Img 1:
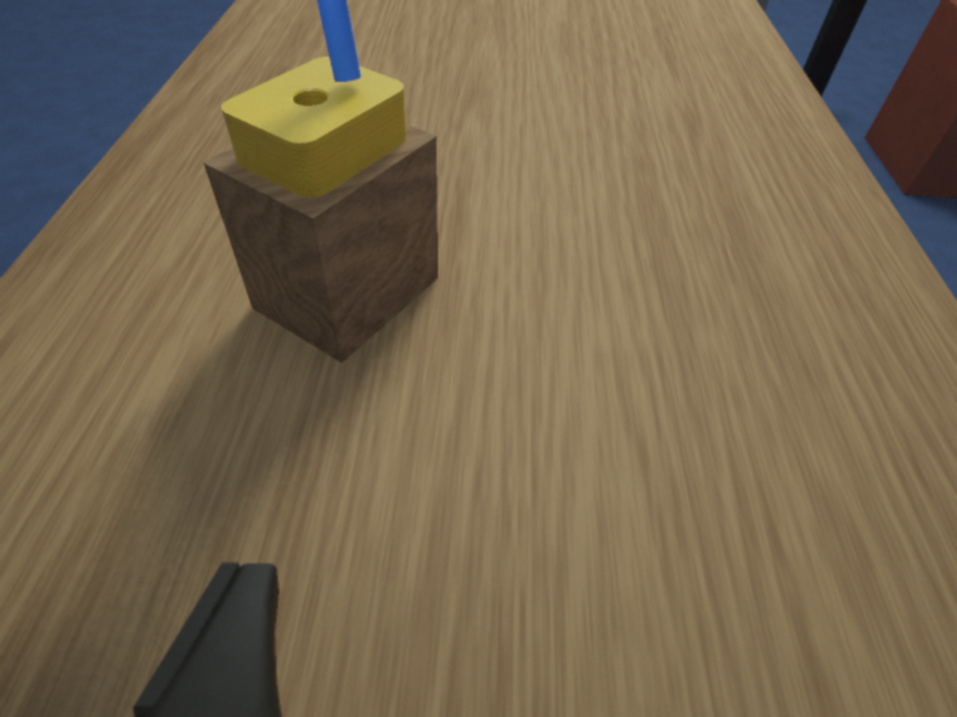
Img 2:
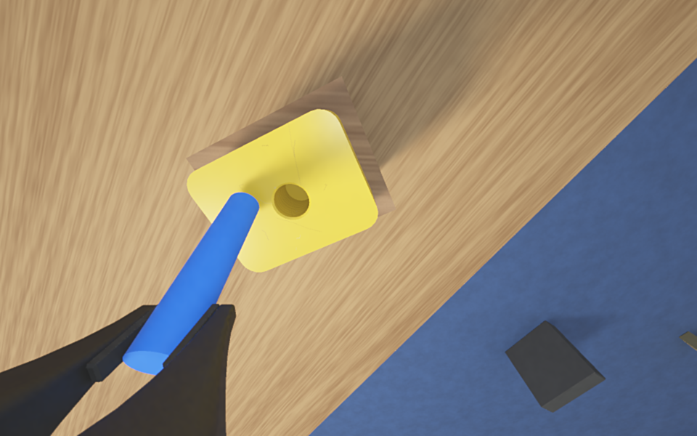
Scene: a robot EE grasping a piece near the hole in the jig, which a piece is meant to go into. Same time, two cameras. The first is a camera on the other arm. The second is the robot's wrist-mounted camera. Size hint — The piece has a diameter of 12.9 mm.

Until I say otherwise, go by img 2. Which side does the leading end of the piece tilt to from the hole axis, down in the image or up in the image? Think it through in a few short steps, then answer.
Leading end at (243, 205)
50 mm back along its center line: (186, 308)
If it were straight, that would be at (168, 274)
The difference has a component of 40.0 px down in the image
At about 3.26 px/mm, that's 40.0 / 3.26 = 12.3 mm
Its rear end leans asin(12.3 / 50) = 14° that way, so its leading end points up in the image
Final answer: Up

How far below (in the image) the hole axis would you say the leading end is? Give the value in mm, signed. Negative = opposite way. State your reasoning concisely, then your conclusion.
Leading end at (243, 205), hole at (291, 201)
Gap along the axis ≈ 4.5 mm
Pushed straight in, it lands at (247, 201)
Its miss has a component of 0.5 px up in the image
Scale that way ≈ 2.13 px/mm
Offset = 0.5 / 2.13 = 0.2 mm
Final answer: -0.2
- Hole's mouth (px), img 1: (310, 96)
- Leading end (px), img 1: (347, 78)
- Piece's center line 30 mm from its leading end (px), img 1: (333, 6)
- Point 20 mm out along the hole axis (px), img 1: (302, 52)
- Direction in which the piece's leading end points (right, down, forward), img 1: [0.10, 0.79, 0.60]
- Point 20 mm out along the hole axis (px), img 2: (280, 219)
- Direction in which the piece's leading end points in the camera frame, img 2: [-0.02, -0.62, 0.79]
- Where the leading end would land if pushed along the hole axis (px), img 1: (348, 88)

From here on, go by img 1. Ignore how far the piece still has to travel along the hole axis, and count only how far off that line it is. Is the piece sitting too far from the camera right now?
Yes

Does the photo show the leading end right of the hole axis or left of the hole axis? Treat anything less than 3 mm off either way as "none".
Right

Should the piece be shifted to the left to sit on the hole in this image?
Yes

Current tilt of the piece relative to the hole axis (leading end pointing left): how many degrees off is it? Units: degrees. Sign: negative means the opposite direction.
-4

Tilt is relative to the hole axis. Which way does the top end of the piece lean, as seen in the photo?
Left
